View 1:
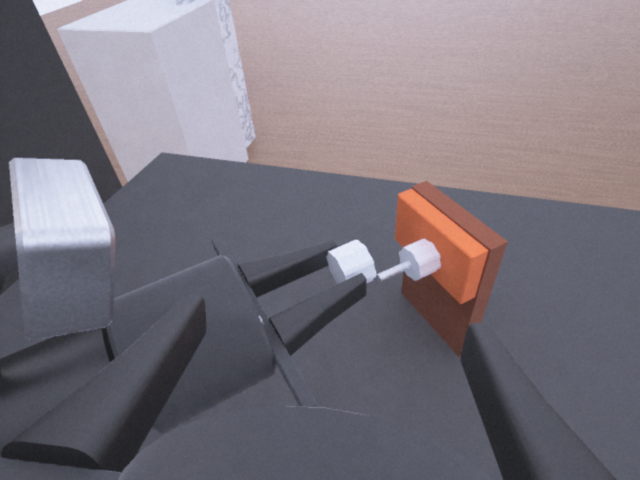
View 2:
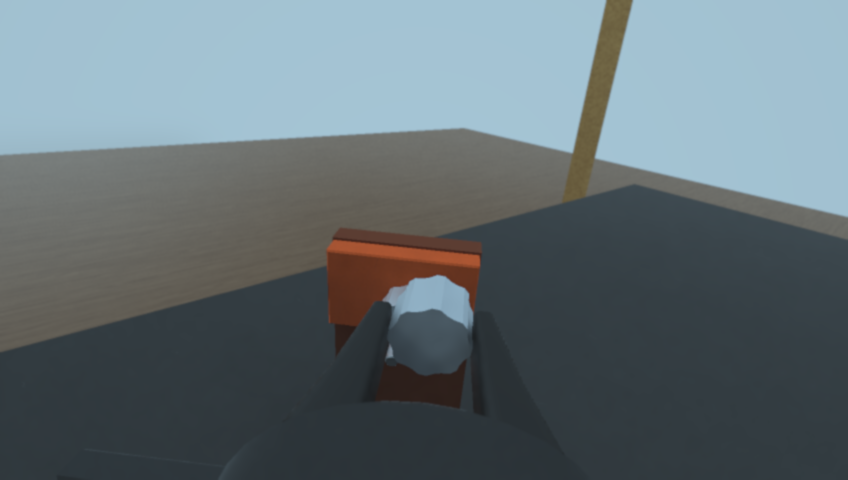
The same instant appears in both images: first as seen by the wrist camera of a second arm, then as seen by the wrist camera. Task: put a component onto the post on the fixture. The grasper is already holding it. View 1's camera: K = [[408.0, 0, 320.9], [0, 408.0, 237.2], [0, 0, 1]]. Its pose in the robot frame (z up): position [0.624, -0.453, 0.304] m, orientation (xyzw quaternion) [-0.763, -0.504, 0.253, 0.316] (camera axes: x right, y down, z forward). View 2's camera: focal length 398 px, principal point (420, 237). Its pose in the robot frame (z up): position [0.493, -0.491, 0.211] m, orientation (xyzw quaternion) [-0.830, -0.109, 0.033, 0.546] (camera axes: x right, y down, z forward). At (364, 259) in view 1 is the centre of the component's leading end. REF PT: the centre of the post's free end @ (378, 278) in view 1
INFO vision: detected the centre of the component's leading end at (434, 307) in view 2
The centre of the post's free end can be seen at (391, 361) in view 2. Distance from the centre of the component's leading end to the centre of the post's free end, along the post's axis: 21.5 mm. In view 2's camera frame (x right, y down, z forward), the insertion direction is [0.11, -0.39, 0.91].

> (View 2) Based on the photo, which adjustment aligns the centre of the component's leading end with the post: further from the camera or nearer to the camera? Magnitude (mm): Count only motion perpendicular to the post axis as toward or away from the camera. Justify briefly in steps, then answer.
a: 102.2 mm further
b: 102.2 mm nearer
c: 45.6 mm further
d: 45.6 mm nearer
View 2: leading end at (434, 307), post at (391, 361)
View 1: leading end at (364, 259), post at (378, 278)
Let g be the gap along the axis, d the offset away from view 2's camera, and s the offset to the right in view 2
s ≈ 11.5 mm
In view 2 it looks -19.9 mm out along the axis: 0.67 g + 0.74 d - 0.04 s = -19.9
In view 1 it looks 2.4 mm out along the axis: 0.92 g + 0.33 d - 0.19 s = 2.4
Solving: g = 21.3 mm, d = -45.6 mm
So: c
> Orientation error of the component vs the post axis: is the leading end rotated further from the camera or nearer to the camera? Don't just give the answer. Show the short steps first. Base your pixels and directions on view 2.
Leading end at (434, 307)
10 mm back along its center line: (431, 326)
If it were straight, that would be at (432, 325)
The difference has a component of 1.3 px further from the camera
At about 2.72 px/mm, that's 1.3 / 2.72 = 0.5 mm
Its tail end leans asin(0.5 / 10) = 3° that way, so its leading end points nearer to the camera
So: nearer
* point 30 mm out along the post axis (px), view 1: (339, 296)
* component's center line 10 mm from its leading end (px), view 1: (349, 266)
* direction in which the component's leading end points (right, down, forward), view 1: [0.89, -0.38, 0.26]
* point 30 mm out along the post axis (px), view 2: (376, 419)
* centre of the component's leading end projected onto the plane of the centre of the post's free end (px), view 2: (439, 275)
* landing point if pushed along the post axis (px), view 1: (396, 246)
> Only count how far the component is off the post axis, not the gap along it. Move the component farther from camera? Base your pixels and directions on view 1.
Yes
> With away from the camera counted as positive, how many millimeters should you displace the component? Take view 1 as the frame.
44.9 mm
